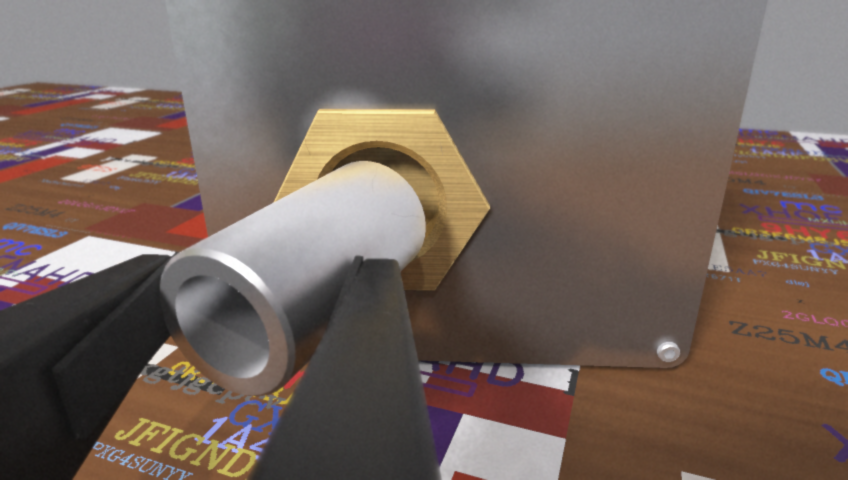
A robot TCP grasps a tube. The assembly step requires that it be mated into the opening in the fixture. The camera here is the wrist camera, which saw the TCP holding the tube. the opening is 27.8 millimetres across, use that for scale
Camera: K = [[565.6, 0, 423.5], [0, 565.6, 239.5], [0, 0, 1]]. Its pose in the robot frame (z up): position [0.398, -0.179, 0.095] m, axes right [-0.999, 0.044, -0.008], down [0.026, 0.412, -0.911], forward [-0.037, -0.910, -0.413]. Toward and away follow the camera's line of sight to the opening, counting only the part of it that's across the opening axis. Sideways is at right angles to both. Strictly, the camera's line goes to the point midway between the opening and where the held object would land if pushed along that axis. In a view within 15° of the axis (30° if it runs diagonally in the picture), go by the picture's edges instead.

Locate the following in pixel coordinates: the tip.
(372, 217)
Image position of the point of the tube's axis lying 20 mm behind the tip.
(322, 253)
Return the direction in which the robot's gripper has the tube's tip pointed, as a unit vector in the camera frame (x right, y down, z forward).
[0.40, -0.38, 0.83]
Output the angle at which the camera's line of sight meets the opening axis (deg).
23
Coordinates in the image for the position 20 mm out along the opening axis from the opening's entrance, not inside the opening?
(366, 242)
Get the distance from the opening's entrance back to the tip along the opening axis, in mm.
7.1
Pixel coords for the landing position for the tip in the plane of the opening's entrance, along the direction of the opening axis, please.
(376, 206)
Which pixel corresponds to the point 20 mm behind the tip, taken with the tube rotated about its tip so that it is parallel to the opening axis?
(357, 257)
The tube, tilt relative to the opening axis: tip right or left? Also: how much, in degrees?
19 degrees right
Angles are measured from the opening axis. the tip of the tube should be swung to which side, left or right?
left
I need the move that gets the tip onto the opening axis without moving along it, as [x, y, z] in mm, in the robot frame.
[-0.7, 0.1, -0.2]
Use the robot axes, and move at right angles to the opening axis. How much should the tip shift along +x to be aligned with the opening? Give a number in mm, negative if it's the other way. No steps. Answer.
-0.7
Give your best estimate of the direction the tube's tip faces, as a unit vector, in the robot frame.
[-0.45, -0.90, 0.00]
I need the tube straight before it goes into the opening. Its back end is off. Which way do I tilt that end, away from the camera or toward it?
Toward the camera.
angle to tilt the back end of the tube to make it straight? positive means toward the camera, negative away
+8°
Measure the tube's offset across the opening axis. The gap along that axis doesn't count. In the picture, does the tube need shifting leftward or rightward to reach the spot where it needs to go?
It needs shifting rightward.
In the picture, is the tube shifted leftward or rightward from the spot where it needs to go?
It's shifted leftward.
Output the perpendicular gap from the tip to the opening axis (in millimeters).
0.7
